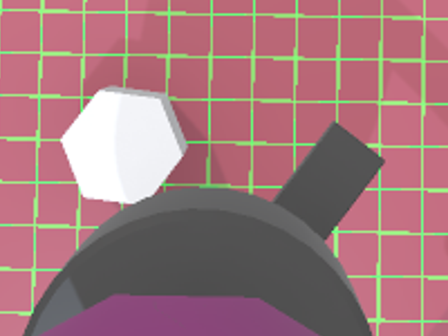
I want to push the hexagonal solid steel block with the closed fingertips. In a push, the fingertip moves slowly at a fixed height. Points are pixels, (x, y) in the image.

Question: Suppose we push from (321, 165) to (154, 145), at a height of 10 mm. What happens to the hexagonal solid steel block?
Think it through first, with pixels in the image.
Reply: In the image, it goes mostly left.
The center of mass is at (126, 143).
The push's line passes through the center of mass.
Pushing left, through the center of mass, slides it with almost no turn.
Answer: It slides along with almost no turn.
